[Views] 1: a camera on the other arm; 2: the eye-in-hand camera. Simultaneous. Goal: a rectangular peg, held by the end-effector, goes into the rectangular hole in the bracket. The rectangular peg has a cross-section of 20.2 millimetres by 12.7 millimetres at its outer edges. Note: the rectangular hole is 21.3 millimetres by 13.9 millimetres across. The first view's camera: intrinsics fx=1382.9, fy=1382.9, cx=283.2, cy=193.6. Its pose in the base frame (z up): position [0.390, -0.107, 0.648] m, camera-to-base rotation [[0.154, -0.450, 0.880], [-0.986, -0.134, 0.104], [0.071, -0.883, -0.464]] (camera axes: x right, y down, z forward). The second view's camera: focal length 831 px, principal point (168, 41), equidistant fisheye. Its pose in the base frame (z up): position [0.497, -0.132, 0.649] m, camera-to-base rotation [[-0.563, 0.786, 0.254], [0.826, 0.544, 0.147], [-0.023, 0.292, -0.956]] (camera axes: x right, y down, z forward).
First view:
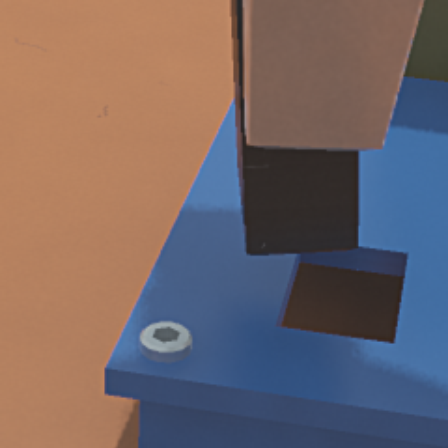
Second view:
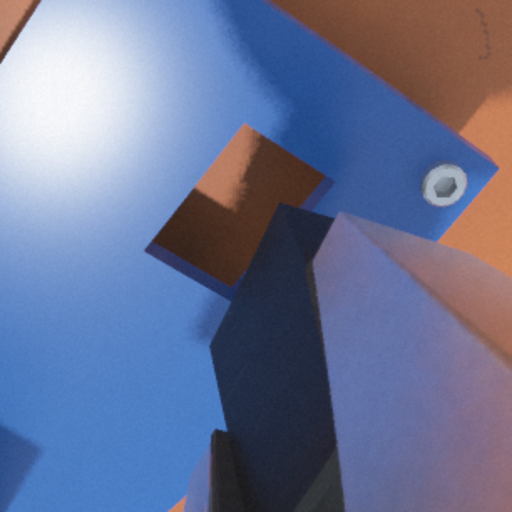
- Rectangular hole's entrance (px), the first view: (345, 287)
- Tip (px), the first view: (295, 211)
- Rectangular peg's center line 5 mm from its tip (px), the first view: (294, 175)
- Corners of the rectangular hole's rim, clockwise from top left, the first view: (301, 238), (408, 253), (394, 343), (275, 326)
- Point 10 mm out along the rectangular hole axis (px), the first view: (352, 216)
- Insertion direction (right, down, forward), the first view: [-0.07, 0.88, 0.46]
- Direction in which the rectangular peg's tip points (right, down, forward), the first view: [0.02, 0.86, 0.51]
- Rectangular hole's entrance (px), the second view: (238, 218)
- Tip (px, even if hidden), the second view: (291, 286)
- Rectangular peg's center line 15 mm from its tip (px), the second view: (322, 366)
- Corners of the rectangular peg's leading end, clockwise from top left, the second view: (281, 207), (367, 231), (300, 356), (218, 337)
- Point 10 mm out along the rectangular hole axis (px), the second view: (243, 260)
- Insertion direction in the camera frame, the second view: [0.02, -0.29, 0.96]
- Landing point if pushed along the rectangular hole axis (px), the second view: (283, 243)
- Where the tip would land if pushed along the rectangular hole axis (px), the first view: (289, 280)

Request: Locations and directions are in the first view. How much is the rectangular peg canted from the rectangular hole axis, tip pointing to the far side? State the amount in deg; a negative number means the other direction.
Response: 3

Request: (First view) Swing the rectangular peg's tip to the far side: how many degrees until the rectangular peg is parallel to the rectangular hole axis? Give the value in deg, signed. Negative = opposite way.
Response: -3

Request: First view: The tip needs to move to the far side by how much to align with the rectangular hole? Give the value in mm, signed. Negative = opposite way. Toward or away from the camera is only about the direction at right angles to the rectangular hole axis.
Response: 0

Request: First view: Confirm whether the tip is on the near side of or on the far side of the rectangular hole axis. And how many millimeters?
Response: 0 mm

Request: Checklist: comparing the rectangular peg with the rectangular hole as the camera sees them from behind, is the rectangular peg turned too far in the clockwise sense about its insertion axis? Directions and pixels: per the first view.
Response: No

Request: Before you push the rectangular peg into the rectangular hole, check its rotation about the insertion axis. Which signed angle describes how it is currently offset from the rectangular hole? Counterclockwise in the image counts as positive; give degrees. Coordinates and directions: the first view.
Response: +13°

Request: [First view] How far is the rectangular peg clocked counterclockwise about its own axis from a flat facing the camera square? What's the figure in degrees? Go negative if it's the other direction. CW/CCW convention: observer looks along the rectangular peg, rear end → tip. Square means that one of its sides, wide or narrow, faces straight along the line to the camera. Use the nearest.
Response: 4

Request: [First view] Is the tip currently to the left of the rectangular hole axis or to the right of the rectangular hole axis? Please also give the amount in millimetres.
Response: Left, 7 mm
